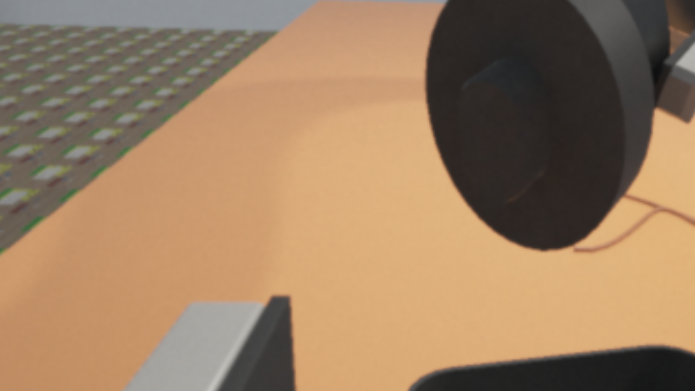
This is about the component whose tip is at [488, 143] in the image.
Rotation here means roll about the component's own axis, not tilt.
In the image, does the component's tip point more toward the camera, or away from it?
toward

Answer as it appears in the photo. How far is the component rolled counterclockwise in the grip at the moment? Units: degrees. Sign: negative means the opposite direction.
18
